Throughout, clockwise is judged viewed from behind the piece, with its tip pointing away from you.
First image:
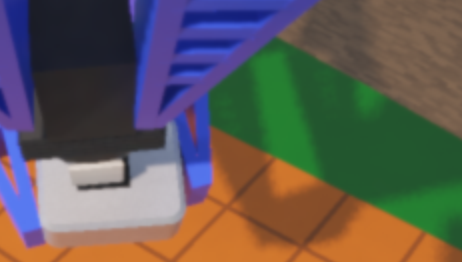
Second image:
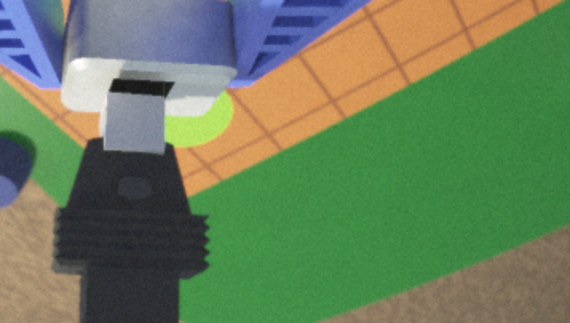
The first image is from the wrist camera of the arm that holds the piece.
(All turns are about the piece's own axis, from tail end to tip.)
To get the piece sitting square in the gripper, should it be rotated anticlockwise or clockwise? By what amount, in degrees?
clockwise, 3.7°

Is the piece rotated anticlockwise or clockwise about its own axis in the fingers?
anticlockwise
